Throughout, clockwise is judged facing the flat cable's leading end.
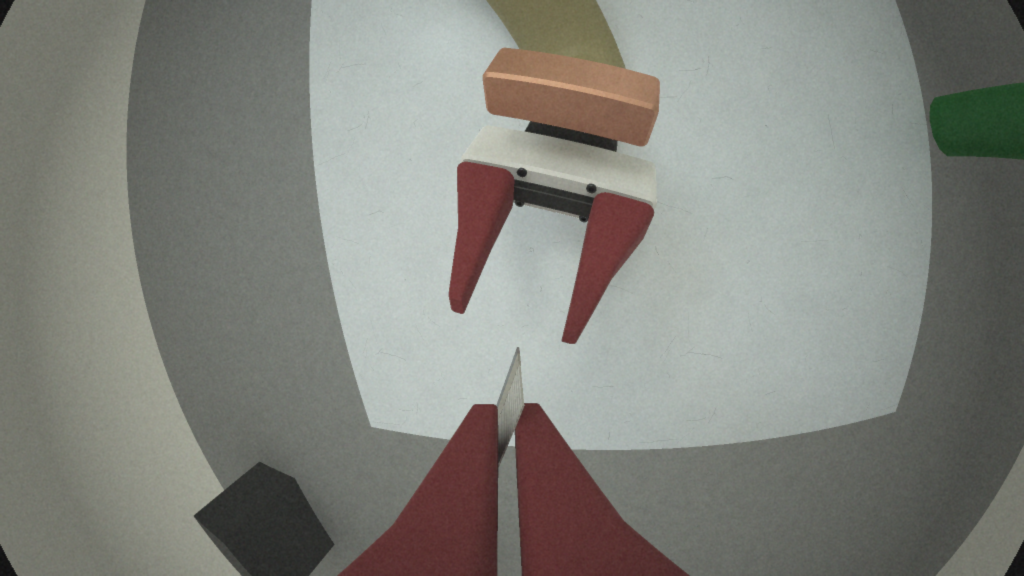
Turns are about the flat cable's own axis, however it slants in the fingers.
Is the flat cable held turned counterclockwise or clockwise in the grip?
Counterclockwise

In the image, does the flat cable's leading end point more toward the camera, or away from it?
Away
